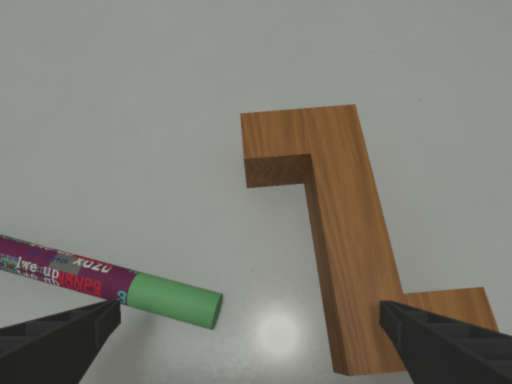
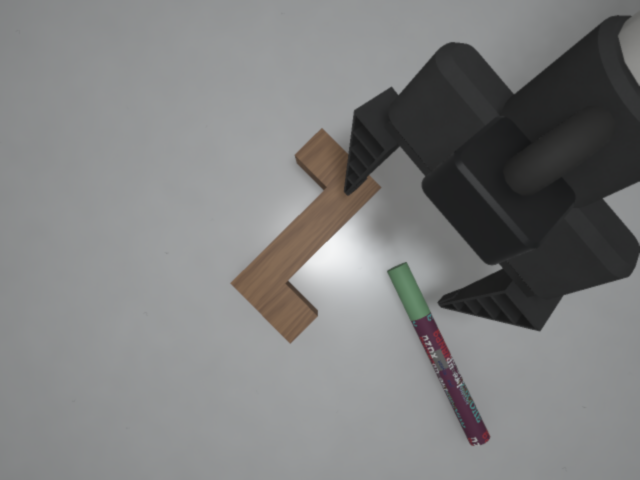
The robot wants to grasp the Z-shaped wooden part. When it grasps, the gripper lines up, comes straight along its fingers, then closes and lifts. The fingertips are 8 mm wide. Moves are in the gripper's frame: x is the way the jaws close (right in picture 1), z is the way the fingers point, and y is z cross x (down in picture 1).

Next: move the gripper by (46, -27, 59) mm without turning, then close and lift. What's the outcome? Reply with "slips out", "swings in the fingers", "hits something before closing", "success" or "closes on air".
success

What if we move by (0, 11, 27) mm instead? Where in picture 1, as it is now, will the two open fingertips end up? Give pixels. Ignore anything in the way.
(147, 309) and (358, 310)

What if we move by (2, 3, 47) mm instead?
(164, 276) and (351, 276)
